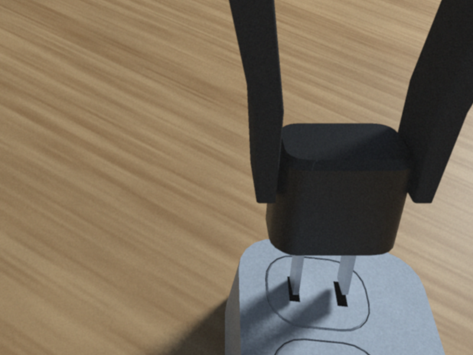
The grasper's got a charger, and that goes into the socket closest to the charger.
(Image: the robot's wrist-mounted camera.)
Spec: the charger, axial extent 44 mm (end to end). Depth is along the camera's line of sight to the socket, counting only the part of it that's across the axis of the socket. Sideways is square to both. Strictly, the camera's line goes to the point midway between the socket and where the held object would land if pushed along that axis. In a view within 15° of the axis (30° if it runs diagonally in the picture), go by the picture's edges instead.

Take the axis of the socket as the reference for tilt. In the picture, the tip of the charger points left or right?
right

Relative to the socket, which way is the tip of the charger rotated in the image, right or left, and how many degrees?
Right, 12 degrees

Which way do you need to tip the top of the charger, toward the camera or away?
toward

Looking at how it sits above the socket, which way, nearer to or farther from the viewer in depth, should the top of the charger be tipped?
Toward the viewer
